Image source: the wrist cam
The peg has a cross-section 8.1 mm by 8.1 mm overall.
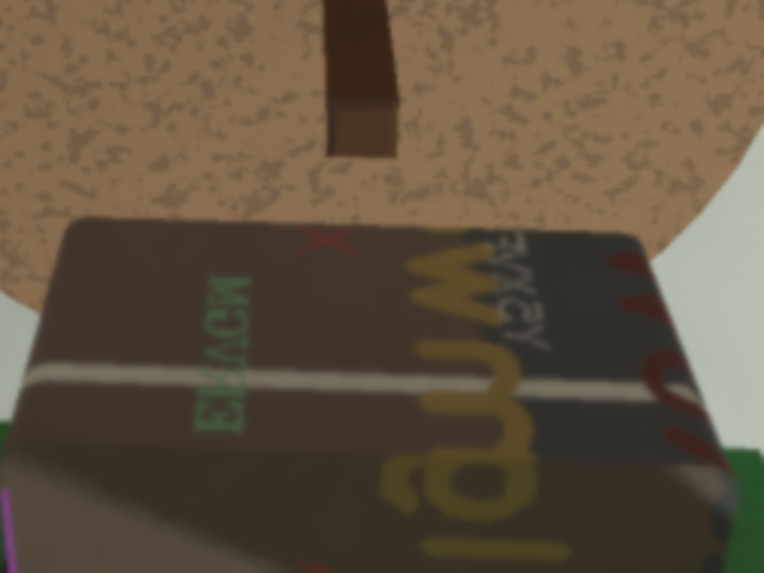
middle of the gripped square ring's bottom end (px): [343, 441]
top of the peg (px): [363, 133]
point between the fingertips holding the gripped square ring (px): [345, 474]
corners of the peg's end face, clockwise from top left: [335, 108], [392, 109], [390, 157], [333, 156]
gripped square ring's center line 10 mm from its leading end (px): [348, 564]
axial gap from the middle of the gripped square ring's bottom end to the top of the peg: 45.1 mm
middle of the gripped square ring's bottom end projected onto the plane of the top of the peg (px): [331, 101]

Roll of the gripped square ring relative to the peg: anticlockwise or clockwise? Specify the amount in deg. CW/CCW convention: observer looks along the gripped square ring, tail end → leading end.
0°

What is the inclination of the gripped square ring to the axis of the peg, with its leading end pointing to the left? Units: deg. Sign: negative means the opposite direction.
0

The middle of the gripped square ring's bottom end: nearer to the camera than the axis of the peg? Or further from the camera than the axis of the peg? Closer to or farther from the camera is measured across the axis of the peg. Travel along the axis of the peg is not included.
nearer

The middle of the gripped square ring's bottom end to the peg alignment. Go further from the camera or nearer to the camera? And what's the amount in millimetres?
4.3 mm further

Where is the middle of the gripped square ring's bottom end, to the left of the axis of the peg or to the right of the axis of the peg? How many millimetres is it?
3.4 mm left

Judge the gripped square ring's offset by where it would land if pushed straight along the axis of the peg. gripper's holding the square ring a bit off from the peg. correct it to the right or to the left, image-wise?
to the right
